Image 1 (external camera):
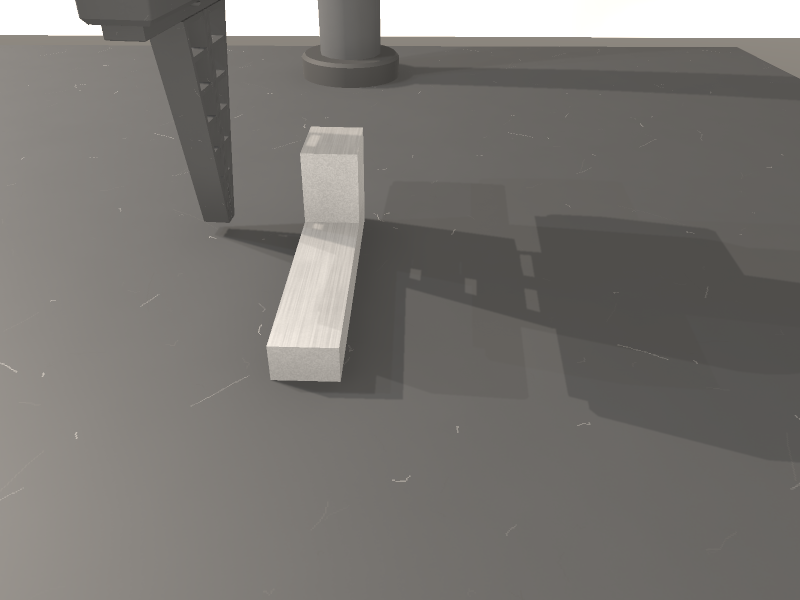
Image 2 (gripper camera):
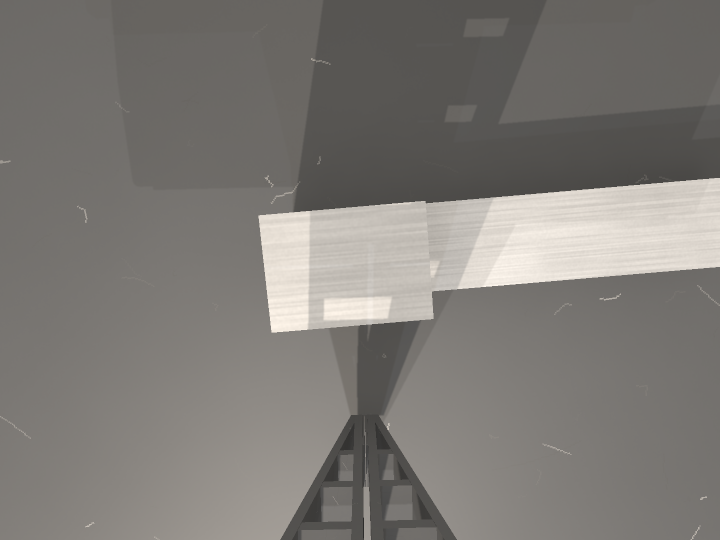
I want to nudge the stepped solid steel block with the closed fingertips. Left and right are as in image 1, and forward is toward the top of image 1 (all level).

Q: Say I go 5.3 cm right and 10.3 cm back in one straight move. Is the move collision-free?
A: No
